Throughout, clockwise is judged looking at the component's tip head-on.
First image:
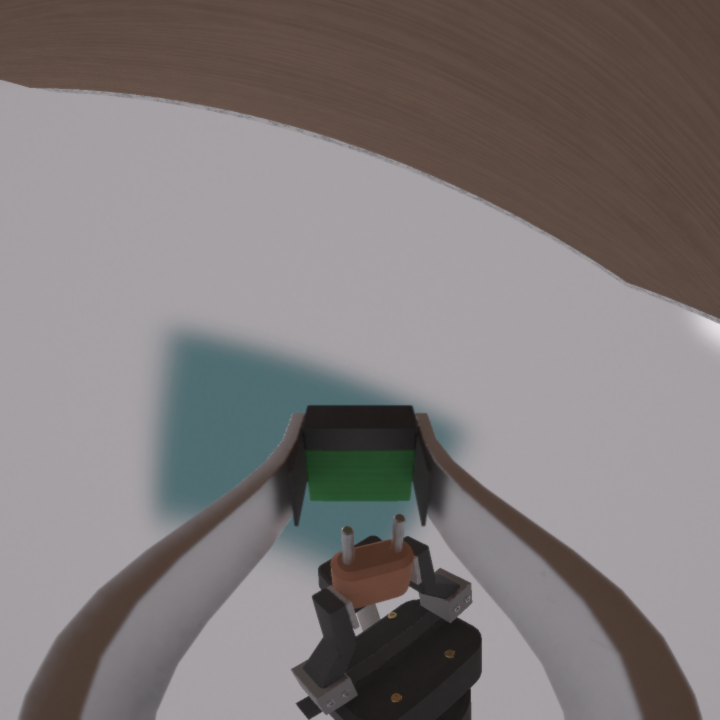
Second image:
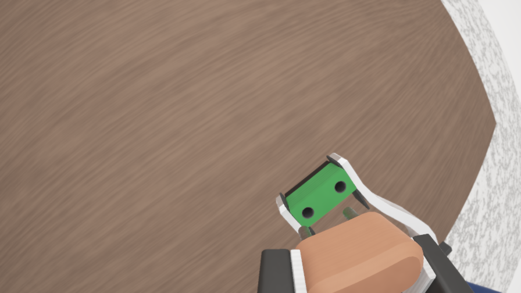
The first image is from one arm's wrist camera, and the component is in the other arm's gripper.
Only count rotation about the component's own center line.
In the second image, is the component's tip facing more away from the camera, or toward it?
away

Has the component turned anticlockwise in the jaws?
no
